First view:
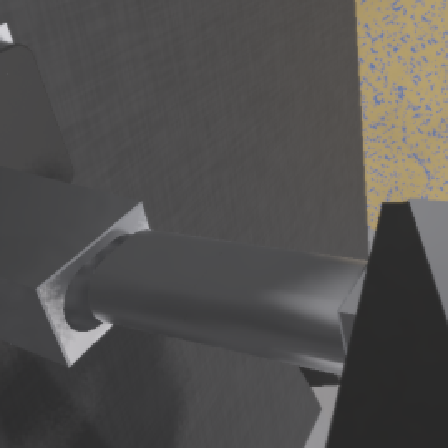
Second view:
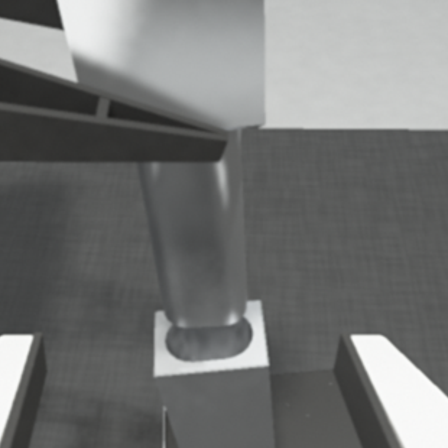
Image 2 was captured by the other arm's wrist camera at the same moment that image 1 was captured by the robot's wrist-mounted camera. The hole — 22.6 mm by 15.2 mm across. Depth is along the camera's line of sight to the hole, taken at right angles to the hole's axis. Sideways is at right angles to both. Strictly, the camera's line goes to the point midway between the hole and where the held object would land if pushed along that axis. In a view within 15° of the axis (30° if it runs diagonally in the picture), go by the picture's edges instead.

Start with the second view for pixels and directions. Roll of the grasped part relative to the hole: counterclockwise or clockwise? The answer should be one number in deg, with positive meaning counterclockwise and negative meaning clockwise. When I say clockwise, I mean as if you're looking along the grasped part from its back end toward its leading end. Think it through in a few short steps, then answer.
Across its leading end, its midline runs from (164, 308) to (246, 305)
Matched to the hole, that would run from (164, 310) to (246, 303)
So it's rolled about 3° clockwise
Answer: -3
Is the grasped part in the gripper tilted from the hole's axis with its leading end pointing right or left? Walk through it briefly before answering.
Leading end at (205, 307)
50 mm back along its center line: (184, 120)
If it were straight, that would be at (171, 135)
The difference has a component of 15.4 px right
At about 5.38 px/mm, that's 15.4 / 5.38 = 2.9 mm
Its back end leans asin(2.9 / 50) = 3° that way, so its leading end points left
Answer: Left
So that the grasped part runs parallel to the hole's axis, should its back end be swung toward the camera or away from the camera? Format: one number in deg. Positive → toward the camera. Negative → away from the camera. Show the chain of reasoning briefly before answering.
If it were straight, the grasped part would be seen about 40° from end-on
It's seen about 45° from end-on
Its back end leans 45 - 40 = 5° away from the camera, so its leading end points toward the camera
Answer: 5
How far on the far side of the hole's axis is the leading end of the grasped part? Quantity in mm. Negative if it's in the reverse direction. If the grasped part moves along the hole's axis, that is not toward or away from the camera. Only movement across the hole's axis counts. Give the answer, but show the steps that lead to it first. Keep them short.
The second view: leading end at (205, 307), hole at (208, 336)
The first view: leading end at (128, 274), hole at (108, 281)
Let g be the gap along the axis, d the offset away from the second view's camera, and s the offset to the right in the second view
s ≈ 0.5 mm
In the second view it looks 7.3 mm out along the axis: 0.61 g + 0.79 d = 7.3
In the first view it looks 3.0 mm out along the axis: 0.76 g - 0.57 d + 0.33 s = 3.0
Solving: g = 6.8 mm, d = 4.0 mm
Answer: 4.0
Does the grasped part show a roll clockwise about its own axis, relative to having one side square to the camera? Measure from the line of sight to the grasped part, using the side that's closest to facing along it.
Yes
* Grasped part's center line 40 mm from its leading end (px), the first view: (306, 306)
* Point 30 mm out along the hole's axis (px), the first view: (228, 320)
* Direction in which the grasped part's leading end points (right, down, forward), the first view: [-0.91, -0.04, 0.41]
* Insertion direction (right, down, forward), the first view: [-0.90, -0.14, 0.40]
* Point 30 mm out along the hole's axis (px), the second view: (192, 252)
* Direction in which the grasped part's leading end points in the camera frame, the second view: [0.13, 0.68, 0.72]
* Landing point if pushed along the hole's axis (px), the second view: (208, 323)
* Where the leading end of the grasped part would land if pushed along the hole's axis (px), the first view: (103, 266)
